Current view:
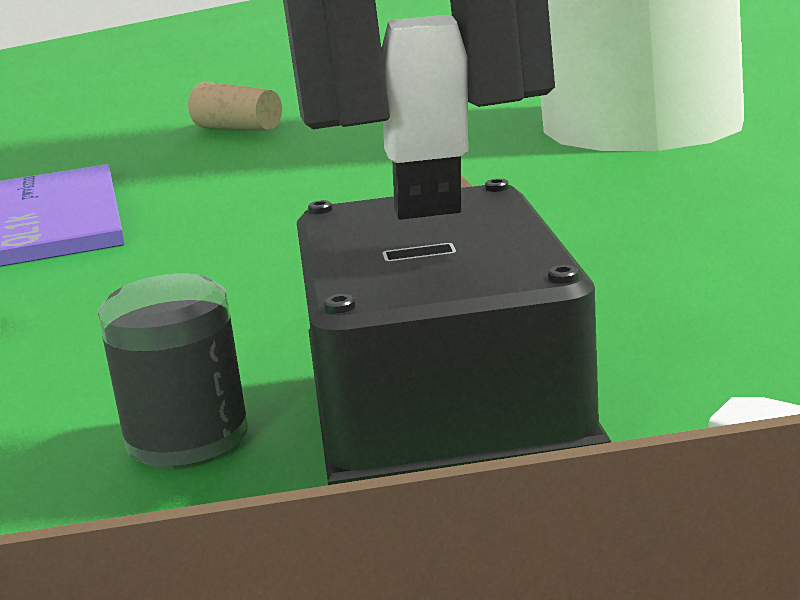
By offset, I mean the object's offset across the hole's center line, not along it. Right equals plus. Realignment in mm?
-2 mm

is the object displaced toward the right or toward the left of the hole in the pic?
toward the right

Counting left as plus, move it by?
2 mm

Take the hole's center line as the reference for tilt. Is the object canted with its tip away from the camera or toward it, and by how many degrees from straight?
Tip away from the camera, 8°

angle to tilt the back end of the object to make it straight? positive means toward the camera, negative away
-8°

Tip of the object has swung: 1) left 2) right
1

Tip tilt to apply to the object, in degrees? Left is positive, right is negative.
-3°

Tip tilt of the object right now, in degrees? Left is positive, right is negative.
+3°
